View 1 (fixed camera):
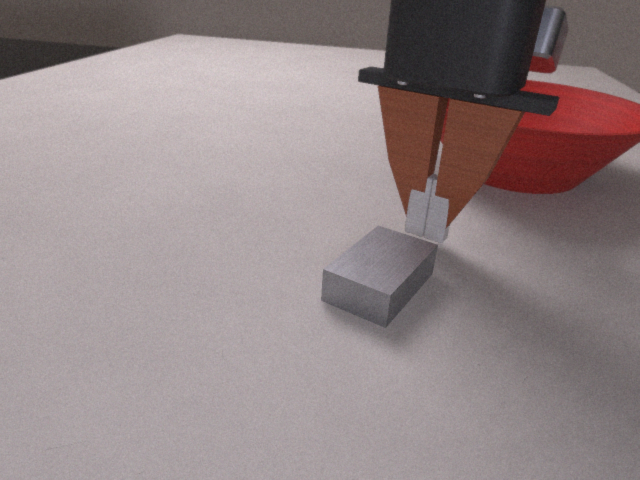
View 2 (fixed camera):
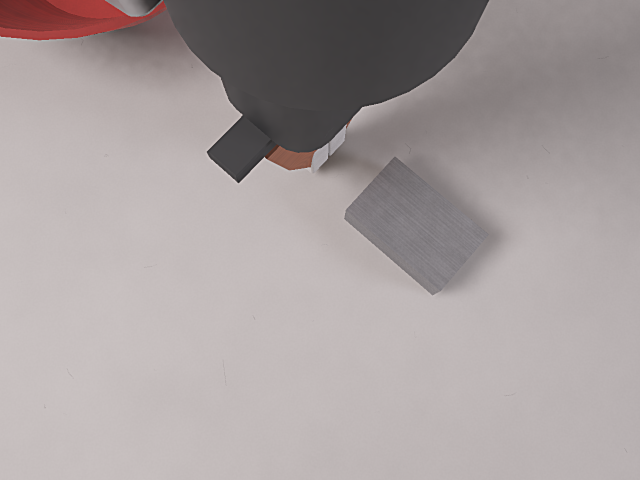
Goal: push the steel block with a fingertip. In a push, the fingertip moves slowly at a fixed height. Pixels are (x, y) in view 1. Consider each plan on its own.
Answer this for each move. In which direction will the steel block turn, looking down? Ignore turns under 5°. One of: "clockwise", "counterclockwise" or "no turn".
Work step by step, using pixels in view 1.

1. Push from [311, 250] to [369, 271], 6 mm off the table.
Center of mass: [381, 271]
The line of the push goes through the center of mass.
That leaves almost no lever to turn it.
Answer: no turn

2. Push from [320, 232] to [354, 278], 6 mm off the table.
Center of mass: [381, 271]
Looking along the push, its line passes 12 mm right of the center of mass.
Pushing on the right turns it counterclockwise.
Answer: counterclockwise

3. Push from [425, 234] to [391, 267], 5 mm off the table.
Center of mass: [381, 271]
The line of the push goes through the center of mass.
That leaves almost no lever to turn it.
Answer: no turn

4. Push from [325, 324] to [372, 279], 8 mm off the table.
Center of mass: [381, 271]
The line of the push goes through the center of mass.
That leaves almost no lever to turn it.
Answer: no turn

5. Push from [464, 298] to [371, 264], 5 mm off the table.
Center of mass: [381, 271]
Looking along the push, its line passes 7 mm right of the center of mass.
Pushing on the right turns it counterclockwise.
Answer: counterclockwise
